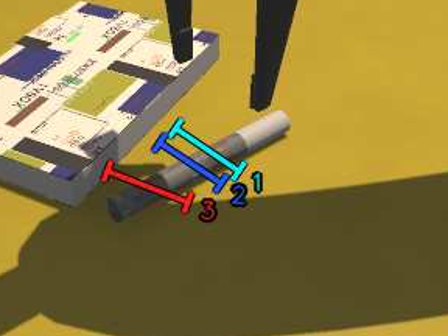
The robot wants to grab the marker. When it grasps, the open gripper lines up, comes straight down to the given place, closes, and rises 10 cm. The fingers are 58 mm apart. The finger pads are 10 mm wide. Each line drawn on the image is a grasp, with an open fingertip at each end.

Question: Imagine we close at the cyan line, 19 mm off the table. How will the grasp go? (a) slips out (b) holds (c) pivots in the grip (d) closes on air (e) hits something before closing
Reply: d
